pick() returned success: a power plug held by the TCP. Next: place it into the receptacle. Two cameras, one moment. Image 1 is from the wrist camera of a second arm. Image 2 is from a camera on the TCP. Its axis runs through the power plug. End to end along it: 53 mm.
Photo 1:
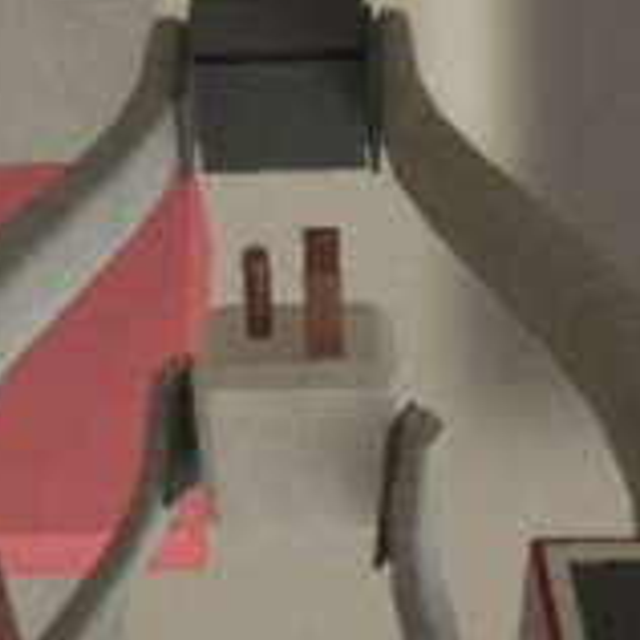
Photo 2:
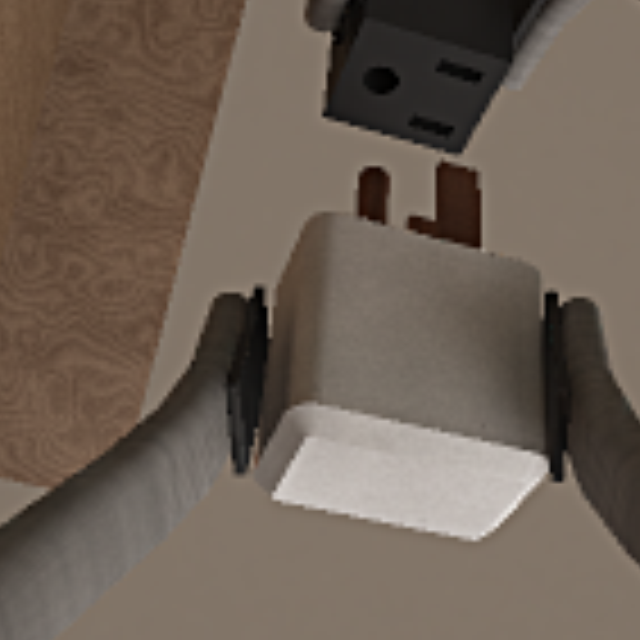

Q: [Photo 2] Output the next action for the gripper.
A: It's lined up and straight, so guide it straight in.
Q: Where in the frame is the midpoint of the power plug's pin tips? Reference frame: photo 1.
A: (290, 249)
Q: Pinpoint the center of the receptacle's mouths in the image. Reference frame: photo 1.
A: (285, 136)
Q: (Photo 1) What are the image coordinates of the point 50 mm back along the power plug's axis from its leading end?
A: (301, 477)
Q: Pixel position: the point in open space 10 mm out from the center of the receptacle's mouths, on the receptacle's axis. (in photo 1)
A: (287, 191)
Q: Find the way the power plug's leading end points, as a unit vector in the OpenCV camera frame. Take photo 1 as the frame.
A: [-0.04, -0.91, -0.41]
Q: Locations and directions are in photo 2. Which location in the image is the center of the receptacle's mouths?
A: (415, 90)
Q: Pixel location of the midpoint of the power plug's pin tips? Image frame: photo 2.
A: (411, 185)
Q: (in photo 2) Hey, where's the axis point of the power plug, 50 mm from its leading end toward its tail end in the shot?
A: (399, 469)
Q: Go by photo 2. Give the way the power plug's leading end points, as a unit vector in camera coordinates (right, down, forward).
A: [0.04, -0.80, 0.59]
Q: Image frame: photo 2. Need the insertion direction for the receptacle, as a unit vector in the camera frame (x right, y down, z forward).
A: [0.04, -0.80, 0.59]
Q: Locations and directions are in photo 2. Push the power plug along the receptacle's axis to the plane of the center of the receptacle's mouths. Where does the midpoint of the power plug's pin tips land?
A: (415, 90)
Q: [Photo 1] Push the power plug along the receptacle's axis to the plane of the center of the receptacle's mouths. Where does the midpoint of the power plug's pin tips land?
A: (285, 137)
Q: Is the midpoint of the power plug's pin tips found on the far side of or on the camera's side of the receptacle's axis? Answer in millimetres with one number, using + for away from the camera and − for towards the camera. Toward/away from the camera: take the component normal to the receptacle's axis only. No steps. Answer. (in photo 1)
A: -0.1
